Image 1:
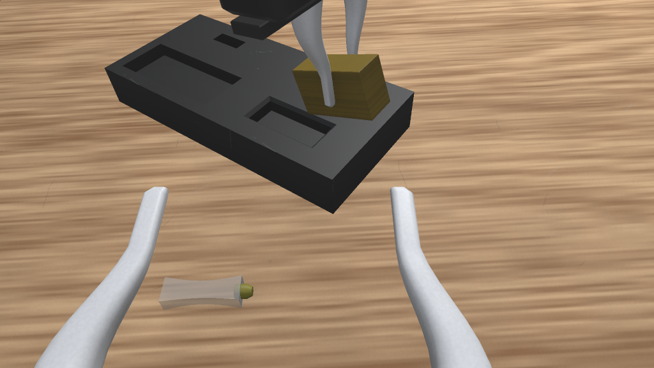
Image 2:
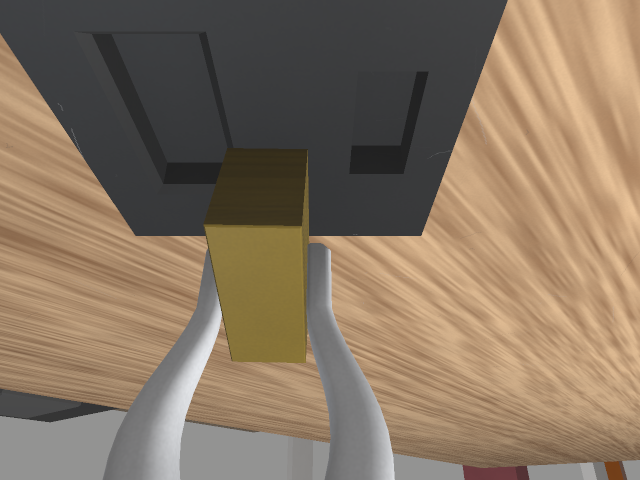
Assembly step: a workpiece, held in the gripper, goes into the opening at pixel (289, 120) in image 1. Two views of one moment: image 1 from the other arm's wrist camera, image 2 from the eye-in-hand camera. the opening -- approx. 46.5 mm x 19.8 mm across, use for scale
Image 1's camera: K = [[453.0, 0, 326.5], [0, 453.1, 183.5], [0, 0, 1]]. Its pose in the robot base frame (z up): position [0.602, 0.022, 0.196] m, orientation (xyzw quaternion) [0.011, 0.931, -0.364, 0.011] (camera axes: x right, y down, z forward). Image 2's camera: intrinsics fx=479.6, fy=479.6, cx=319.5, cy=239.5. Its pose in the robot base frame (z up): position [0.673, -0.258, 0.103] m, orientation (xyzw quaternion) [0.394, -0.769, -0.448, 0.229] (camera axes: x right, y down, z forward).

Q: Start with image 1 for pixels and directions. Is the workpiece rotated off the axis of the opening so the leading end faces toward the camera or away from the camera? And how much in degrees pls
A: Toward, 10.6 degrees

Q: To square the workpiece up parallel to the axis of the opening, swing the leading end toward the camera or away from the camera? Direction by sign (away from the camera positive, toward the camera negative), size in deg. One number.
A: 10.6

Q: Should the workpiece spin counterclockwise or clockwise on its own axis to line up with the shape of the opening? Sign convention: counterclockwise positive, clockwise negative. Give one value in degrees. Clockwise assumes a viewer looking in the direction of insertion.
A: 0.0

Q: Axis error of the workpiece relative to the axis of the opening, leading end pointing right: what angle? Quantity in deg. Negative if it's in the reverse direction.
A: 15.3

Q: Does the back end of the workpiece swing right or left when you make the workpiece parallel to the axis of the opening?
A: Right
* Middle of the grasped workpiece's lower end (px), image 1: [347, 108]
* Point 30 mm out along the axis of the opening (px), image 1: [284, 76]
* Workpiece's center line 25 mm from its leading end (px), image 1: [335, 68]
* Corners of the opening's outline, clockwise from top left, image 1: [248, 115], [269, 98], [331, 125], [311, 144]
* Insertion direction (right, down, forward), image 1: [0.03, 0.68, 0.74]
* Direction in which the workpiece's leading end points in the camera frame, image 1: [0.30, 0.76, 0.58]
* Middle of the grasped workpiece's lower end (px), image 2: [273, 222]
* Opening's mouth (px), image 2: [176, 129]
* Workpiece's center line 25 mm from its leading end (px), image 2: [263, 292]
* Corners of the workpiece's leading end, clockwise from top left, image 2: [227, 147], [307, 148], [309, 281], [246, 280]
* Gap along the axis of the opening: 7.5 mm
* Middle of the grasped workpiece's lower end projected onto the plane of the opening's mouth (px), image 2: [274, 199]
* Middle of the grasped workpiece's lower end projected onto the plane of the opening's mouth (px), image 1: [347, 118]

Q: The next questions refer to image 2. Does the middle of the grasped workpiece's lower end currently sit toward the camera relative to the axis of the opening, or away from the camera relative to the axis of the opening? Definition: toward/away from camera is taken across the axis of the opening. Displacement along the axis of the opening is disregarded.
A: Away

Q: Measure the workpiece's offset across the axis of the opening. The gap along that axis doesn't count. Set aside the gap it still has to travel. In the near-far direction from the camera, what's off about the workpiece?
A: It's too far from the camera.
